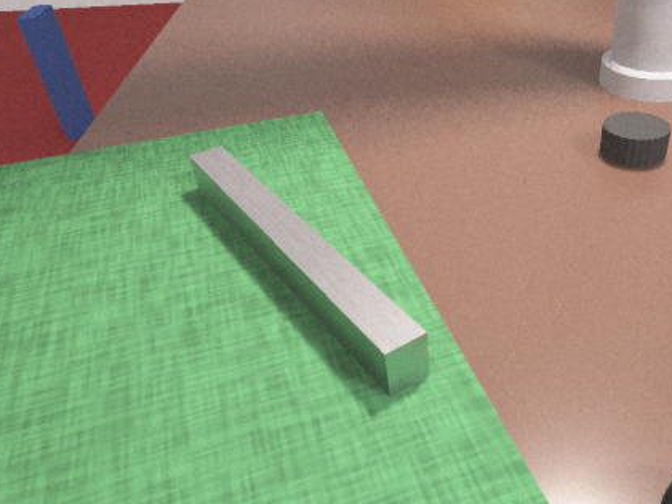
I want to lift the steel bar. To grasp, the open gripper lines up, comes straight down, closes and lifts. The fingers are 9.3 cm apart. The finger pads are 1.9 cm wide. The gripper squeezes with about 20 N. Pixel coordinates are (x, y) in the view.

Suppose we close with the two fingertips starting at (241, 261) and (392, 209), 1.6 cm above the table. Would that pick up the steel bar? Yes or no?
Yes
